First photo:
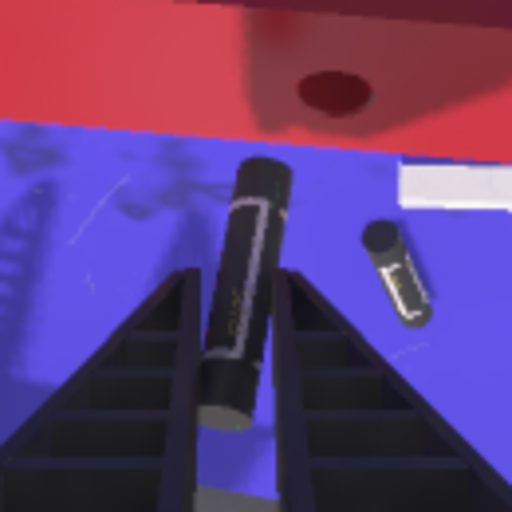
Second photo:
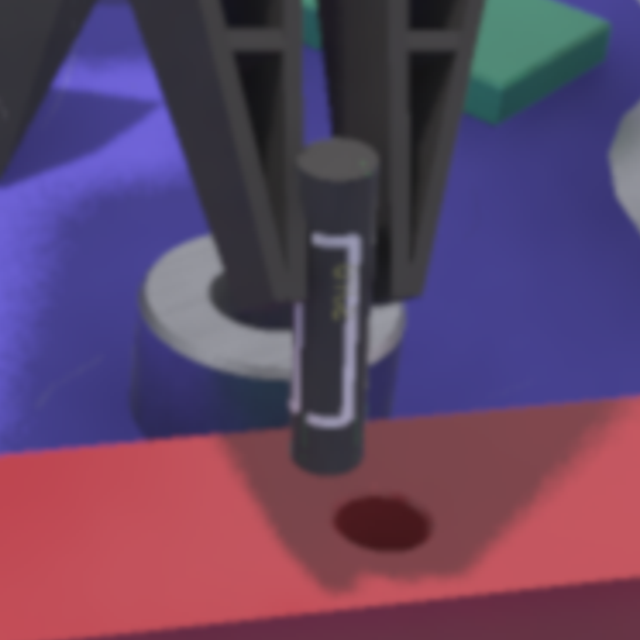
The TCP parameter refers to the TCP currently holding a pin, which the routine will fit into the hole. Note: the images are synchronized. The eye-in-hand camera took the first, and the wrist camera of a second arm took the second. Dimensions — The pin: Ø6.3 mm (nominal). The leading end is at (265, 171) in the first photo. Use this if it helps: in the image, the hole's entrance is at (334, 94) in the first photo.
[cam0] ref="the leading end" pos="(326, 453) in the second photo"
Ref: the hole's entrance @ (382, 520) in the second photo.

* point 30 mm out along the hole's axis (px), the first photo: (322, 342)
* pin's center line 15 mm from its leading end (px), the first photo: (243, 294)
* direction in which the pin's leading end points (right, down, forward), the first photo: [0.17, -0.81, 0.56]
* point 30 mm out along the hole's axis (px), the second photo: (428, 225)
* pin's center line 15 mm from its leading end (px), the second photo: (332, 305)
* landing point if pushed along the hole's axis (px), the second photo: (314, 542)
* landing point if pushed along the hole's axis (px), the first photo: (271, 99)
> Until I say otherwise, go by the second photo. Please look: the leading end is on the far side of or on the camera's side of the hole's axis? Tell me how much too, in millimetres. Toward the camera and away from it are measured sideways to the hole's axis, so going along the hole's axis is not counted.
5 mm to the camera's side
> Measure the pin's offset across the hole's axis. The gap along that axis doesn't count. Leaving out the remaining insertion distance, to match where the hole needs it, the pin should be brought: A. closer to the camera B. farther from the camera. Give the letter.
B
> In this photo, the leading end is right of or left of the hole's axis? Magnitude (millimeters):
6 mm left
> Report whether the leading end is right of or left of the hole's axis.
left
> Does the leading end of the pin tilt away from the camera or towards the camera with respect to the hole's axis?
away
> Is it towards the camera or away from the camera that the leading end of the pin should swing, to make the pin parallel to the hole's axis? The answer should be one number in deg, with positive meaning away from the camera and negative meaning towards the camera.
-2
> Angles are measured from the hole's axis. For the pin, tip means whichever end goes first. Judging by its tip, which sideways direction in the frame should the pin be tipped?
Left
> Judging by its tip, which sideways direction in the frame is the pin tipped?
Right
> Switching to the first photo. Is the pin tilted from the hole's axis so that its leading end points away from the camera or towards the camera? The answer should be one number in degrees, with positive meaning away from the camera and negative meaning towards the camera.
0
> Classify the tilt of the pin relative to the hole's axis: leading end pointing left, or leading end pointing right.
right
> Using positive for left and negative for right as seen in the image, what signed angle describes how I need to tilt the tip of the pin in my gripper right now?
5°
